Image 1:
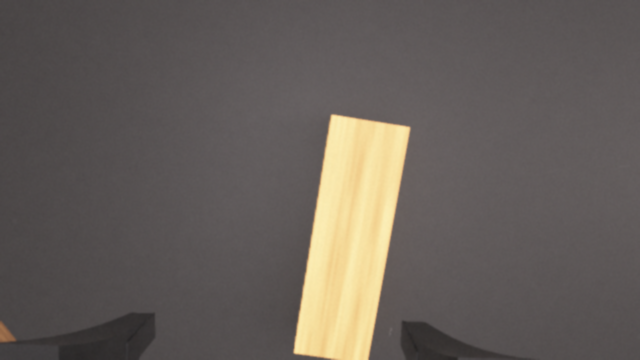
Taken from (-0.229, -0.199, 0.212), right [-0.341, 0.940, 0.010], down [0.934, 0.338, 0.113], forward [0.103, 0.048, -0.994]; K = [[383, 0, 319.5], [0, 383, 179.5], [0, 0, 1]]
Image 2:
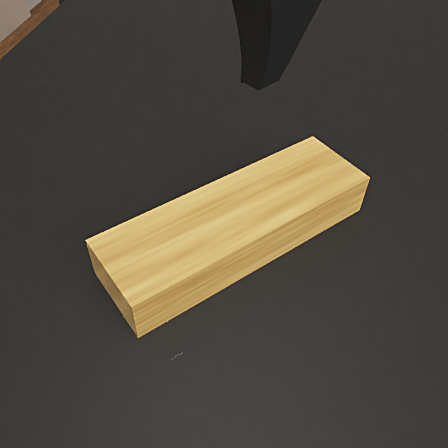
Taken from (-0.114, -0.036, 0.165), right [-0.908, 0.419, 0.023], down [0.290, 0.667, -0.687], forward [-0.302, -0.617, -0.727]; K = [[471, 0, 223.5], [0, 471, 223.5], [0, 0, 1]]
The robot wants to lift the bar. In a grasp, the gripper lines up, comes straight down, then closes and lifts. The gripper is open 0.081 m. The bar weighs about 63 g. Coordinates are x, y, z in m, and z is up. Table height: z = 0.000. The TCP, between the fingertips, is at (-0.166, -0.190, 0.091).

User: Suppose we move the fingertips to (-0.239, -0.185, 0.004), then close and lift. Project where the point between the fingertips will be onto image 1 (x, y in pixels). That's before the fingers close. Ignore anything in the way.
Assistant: (347, 127)

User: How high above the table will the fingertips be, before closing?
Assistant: 0.004 m

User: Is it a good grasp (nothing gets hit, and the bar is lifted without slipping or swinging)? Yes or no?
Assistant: Yes

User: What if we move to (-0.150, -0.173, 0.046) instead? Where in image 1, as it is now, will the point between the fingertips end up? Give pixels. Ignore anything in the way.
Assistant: (311, 321)

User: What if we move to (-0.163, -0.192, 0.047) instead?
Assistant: (280, 281)

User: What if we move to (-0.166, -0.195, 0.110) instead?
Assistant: (254, 355)

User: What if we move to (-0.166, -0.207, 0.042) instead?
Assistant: (253, 263)

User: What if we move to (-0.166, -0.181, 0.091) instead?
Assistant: (303, 337)

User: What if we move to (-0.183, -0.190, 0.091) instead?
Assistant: (296, 279)
